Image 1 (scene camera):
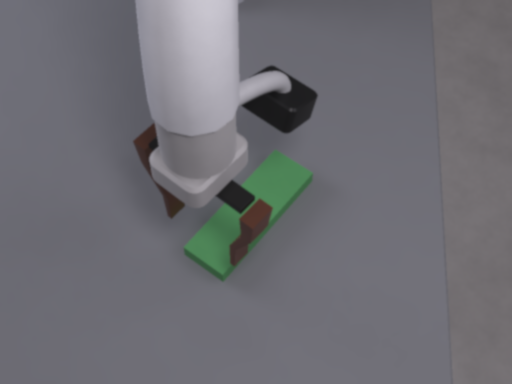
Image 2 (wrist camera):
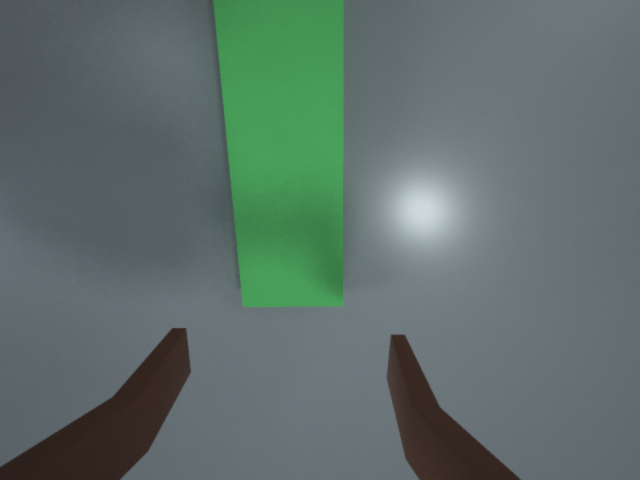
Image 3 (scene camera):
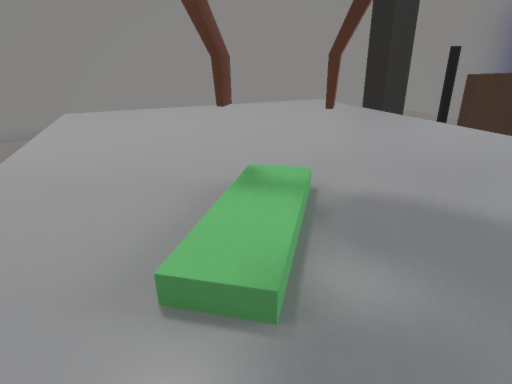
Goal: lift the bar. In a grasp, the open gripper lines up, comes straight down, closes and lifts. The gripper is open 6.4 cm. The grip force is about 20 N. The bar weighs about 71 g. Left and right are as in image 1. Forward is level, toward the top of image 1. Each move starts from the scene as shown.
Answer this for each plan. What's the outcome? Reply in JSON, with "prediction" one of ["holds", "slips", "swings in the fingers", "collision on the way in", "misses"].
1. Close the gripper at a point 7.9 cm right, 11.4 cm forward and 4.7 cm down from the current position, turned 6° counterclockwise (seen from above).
{"prediction": "misses"}
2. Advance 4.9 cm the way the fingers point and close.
{"prediction": "holds"}
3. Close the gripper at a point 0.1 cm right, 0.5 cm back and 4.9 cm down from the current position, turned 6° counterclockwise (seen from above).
{"prediction": "holds"}
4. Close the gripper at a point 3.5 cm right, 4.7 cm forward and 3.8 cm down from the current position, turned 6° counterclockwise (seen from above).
{"prediction": "misses"}
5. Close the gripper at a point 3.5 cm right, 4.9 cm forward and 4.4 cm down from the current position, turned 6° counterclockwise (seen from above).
{"prediction": "holds"}
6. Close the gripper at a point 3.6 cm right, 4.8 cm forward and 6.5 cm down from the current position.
{"prediction": "collision on the way in"}
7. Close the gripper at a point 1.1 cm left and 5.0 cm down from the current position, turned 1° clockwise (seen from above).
{"prediction": "holds"}
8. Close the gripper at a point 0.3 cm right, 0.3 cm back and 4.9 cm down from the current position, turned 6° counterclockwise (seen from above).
{"prediction": "holds"}
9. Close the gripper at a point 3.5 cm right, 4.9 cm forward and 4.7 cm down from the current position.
{"prediction": "holds"}
